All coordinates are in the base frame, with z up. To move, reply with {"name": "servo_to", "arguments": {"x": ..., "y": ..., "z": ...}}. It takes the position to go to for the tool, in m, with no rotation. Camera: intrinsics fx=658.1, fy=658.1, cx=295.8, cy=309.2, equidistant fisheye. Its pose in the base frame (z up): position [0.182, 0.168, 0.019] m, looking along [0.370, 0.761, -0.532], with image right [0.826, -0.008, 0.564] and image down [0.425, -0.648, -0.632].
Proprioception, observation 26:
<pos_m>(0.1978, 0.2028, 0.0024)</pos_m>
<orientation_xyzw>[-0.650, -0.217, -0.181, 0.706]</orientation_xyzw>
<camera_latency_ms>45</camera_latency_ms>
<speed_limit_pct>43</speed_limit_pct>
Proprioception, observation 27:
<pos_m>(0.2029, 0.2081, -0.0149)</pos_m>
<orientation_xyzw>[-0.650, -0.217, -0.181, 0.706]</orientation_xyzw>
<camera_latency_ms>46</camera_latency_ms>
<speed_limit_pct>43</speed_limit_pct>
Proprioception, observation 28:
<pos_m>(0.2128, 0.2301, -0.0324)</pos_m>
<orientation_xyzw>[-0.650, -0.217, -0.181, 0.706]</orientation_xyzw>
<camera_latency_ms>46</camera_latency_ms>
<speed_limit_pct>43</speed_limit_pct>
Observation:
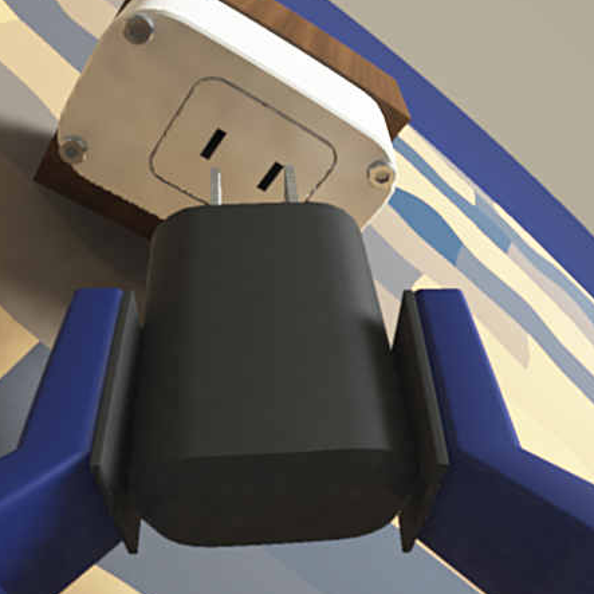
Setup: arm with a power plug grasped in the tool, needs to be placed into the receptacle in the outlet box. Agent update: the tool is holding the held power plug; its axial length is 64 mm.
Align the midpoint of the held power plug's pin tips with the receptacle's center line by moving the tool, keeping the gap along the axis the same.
{"name": "servo_to", "arguments": {"x": 0.2115, "y": 0.2301, "z": -0.0348}}
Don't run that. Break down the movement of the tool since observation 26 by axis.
(0.0150, 0.0273, -0.0348)
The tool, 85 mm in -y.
{"name": "servo_to", "arguments": {"x": 0.2128, "y": 0.1451, "z": -0.0324}}
